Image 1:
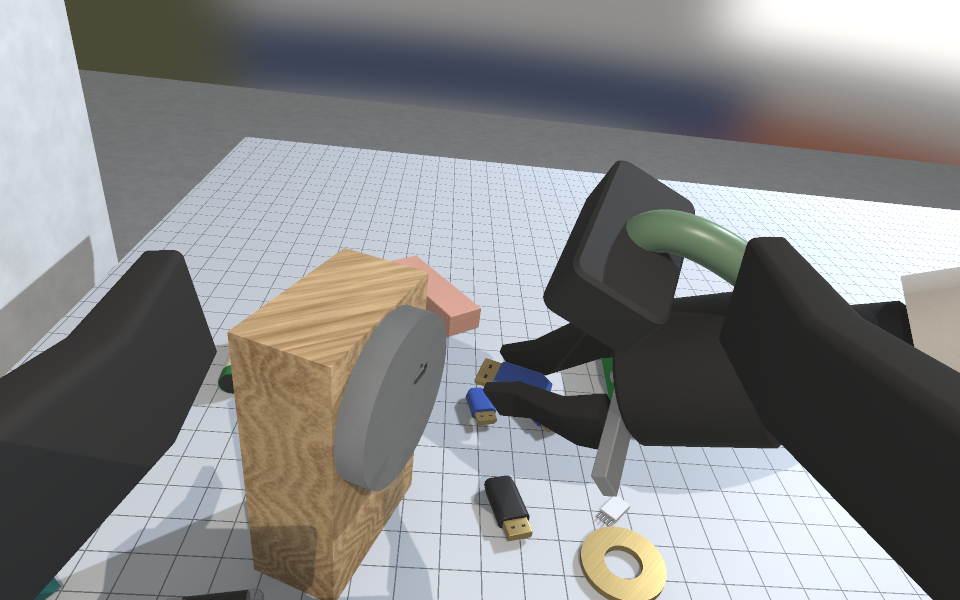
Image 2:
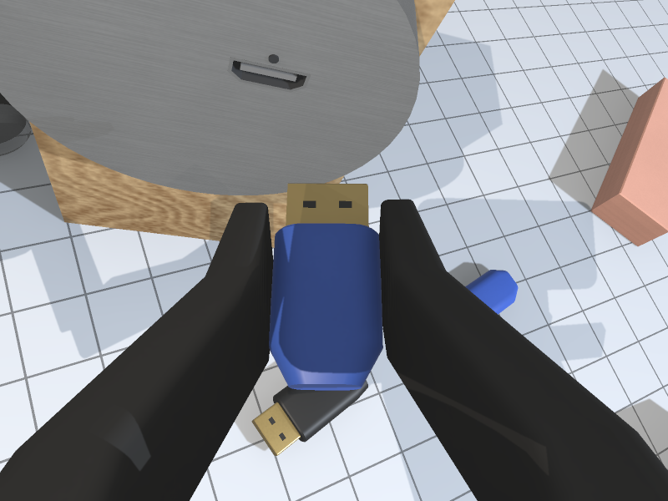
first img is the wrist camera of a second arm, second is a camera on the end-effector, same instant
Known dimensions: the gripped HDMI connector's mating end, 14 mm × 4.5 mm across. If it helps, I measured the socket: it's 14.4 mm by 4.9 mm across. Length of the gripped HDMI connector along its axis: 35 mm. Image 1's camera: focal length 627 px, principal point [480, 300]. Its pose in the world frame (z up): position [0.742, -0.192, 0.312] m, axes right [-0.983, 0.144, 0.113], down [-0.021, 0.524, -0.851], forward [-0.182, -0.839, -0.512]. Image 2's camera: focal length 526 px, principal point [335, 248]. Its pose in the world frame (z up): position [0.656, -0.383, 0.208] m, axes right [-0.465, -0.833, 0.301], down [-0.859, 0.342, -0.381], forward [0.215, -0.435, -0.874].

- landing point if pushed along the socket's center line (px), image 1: [430, 355]
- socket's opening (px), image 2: [268, 76]

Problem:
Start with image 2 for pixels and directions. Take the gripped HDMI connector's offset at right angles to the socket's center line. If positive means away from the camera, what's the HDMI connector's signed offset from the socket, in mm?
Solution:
-1.3 mm
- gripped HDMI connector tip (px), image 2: [327, 189]

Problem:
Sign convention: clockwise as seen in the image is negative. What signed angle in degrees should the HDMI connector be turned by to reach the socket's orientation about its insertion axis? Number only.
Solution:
-17

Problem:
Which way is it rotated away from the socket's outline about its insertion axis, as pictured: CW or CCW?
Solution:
CCW
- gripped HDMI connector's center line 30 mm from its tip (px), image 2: [325, 357]

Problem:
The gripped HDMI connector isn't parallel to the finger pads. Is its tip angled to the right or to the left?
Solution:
right
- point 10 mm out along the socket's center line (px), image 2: [265, 117]
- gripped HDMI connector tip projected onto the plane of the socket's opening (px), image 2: [328, 75]
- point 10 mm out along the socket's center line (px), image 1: [439, 380]
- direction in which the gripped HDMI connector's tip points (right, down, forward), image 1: [-0.93, -0.28, 0.25]
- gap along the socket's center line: 25.8 mm
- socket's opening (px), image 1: [420, 374]

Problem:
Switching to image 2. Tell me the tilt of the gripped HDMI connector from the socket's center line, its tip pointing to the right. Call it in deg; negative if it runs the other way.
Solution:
0
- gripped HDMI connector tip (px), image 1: [479, 371]

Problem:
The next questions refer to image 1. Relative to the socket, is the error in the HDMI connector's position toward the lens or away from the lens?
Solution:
Away from the lens

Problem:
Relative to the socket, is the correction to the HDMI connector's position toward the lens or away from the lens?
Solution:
Toward the lens

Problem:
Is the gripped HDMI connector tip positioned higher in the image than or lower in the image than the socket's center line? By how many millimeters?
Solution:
higher, 10.1 mm
